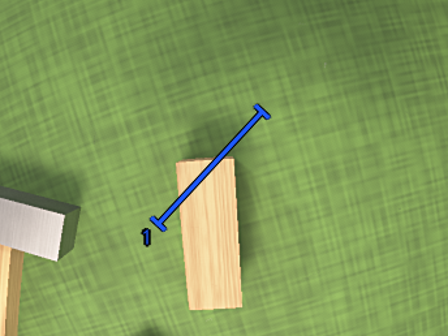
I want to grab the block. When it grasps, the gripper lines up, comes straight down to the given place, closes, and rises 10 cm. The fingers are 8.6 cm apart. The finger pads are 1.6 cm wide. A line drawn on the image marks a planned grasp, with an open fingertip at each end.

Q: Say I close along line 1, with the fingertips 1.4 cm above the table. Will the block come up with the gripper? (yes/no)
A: no
